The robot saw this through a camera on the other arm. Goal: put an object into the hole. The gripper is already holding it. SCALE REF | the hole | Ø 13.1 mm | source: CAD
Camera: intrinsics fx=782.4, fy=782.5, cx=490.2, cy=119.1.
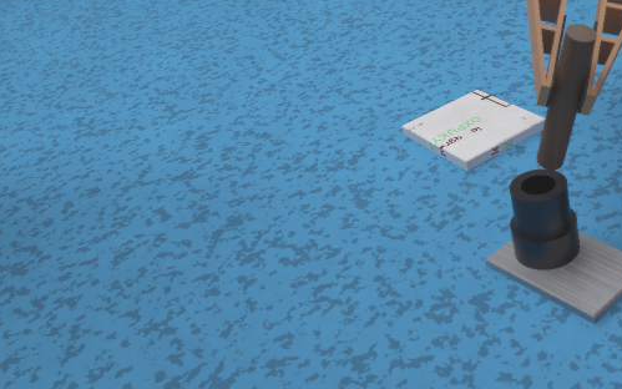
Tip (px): [549, 160]
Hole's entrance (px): [538, 184]
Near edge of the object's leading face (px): [550, 169]
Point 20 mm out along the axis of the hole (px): [531, 138]
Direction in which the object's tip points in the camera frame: [-0.13, 0.76, 0.64]
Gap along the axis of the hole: 8.3 mm
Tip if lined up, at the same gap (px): [535, 165]
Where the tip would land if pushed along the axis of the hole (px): [552, 179]
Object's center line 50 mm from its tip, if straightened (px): [534, 34]

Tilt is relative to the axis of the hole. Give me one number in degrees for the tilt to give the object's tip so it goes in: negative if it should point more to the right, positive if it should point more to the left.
-15°

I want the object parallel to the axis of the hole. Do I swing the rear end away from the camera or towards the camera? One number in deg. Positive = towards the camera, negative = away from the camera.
-12

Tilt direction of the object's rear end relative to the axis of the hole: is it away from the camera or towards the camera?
Towards

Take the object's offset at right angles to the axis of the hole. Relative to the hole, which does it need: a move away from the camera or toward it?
toward

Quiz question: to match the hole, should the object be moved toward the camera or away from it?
Toward it

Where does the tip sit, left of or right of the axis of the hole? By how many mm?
Right, 5.5 mm

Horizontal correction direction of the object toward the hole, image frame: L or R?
L
